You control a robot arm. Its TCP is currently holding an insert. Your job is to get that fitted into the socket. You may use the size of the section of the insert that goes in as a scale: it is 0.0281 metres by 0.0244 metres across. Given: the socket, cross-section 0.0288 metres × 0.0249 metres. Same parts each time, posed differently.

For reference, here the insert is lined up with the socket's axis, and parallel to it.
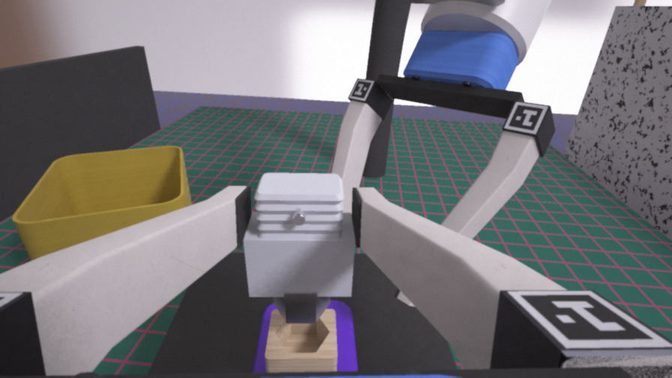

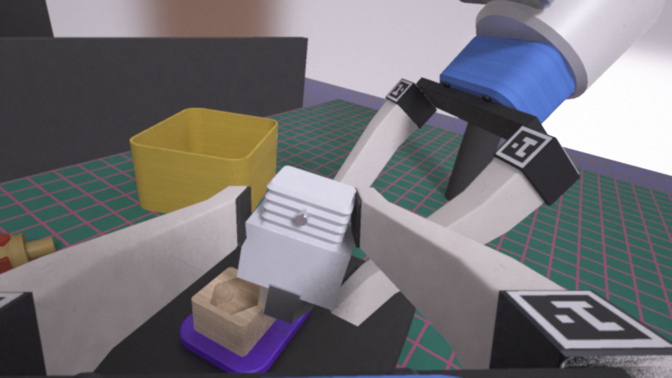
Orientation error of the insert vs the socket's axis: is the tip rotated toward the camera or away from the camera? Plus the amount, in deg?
1.8° away
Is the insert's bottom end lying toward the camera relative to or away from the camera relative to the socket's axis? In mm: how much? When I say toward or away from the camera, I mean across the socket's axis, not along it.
18.1 mm toward
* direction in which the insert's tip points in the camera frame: [-0.25, 0.85, 0.46]
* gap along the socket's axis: 12.0 mm

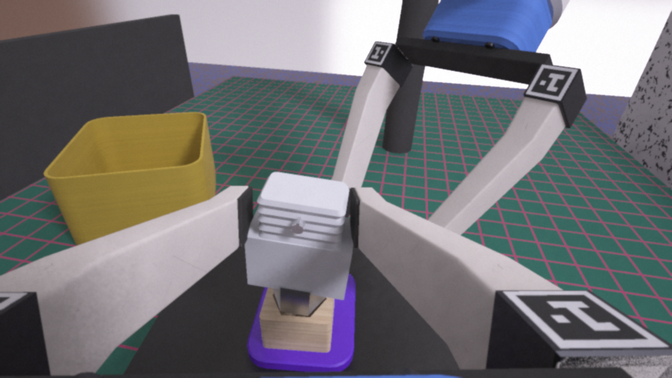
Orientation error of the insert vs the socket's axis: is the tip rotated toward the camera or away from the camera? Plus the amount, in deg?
5.6° away
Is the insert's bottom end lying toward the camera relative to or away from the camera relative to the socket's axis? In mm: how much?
0.0 mm
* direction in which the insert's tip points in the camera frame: [-0.10, 0.80, 0.59]
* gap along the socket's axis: 1.6 mm

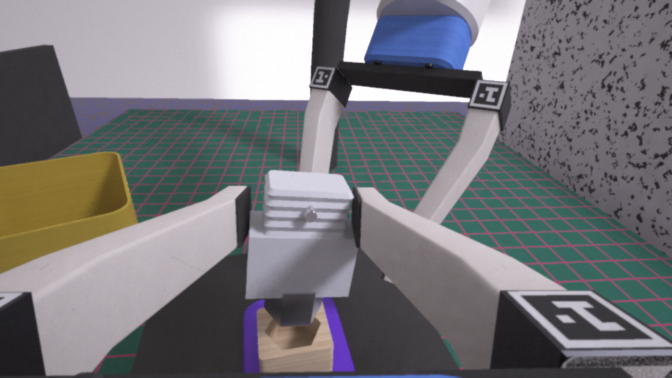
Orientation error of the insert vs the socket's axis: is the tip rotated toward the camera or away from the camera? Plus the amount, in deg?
2.8° toward
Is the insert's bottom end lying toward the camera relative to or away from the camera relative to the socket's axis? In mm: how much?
0.1 mm away
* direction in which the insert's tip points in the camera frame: [-0.15, 0.90, 0.40]
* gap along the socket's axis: 13.0 mm

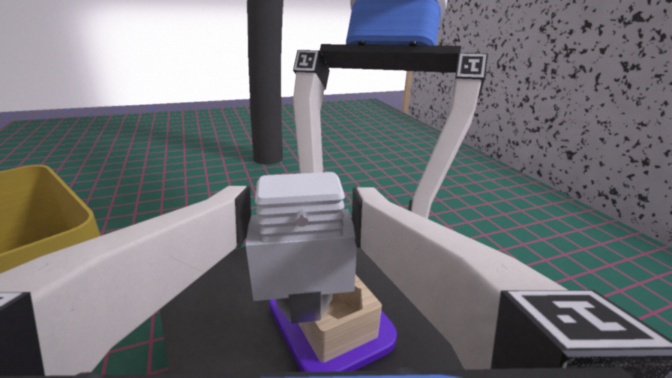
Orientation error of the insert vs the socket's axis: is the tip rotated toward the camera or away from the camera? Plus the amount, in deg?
1.5° away
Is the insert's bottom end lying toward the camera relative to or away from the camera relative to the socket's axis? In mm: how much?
6.6 mm toward
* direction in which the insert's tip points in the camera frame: [-0.01, 0.87, 0.49]
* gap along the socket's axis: 2.4 mm

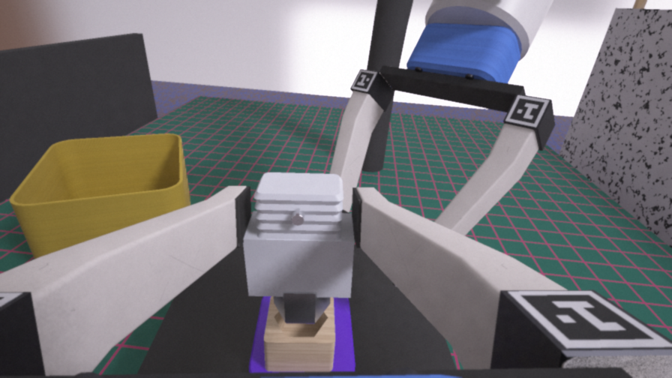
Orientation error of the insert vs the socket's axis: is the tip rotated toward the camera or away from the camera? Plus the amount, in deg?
0.8° toward
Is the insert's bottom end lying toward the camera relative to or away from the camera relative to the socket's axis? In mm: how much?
5.1 mm toward
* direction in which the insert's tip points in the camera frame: [-0.03, 0.89, 0.46]
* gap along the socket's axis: 14.3 mm

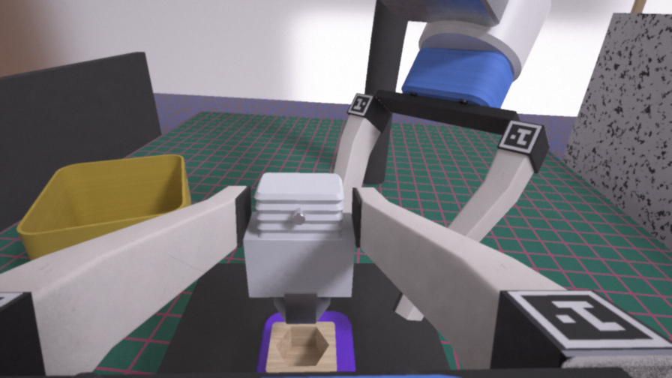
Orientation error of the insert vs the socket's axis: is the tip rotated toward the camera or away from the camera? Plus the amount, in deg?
0.2° toward
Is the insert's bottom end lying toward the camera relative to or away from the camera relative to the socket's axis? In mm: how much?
0.2 mm toward
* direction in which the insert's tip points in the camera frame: [-0.03, 0.89, 0.45]
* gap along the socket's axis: 29.1 mm

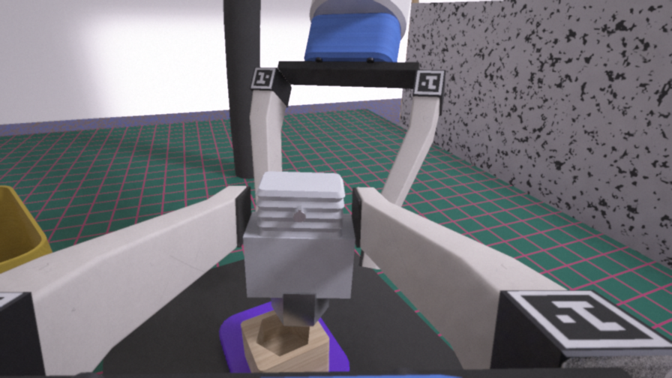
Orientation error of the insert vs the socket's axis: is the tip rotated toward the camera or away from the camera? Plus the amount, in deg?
1.6° toward
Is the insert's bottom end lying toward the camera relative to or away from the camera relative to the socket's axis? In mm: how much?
3.5 mm away
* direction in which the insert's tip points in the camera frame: [-0.05, 0.91, 0.41]
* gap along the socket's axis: 10.7 mm
